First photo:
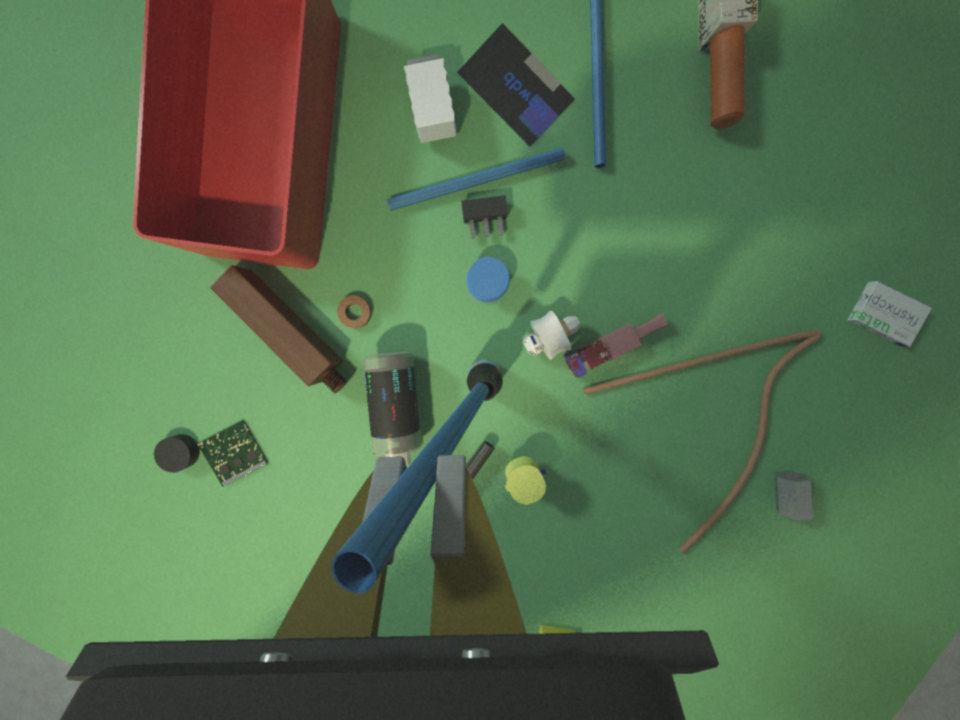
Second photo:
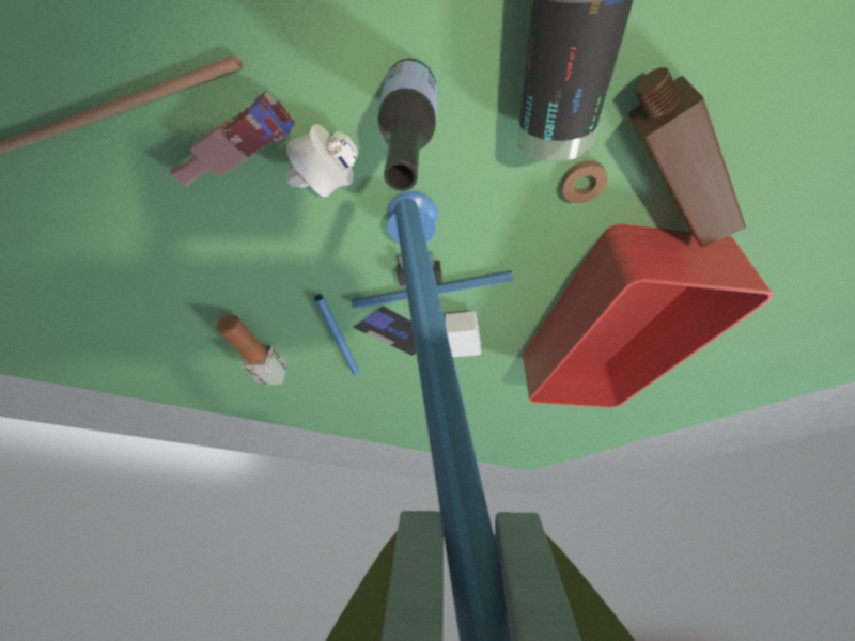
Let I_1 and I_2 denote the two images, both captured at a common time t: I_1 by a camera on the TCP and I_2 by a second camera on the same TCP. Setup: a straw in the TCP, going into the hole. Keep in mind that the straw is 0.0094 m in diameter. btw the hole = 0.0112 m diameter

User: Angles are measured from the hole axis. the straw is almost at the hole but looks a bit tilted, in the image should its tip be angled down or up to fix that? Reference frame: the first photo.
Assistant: its tip should be angled down.
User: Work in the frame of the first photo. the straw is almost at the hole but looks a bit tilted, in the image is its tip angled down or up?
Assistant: its tip is angled up.
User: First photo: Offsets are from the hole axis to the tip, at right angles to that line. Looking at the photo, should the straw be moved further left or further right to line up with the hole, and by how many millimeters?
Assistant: Further right, 3.2 mm
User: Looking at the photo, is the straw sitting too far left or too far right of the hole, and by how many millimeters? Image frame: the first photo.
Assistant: Too far left, 3.2 mm
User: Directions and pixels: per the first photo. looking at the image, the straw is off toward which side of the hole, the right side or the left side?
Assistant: the left side
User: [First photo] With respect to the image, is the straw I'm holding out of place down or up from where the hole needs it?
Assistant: up
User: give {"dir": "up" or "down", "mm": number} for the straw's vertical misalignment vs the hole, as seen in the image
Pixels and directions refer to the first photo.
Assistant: {"dir": "up", "mm": 2.7}
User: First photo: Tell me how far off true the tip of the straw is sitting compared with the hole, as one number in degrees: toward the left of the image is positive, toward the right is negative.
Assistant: -10°
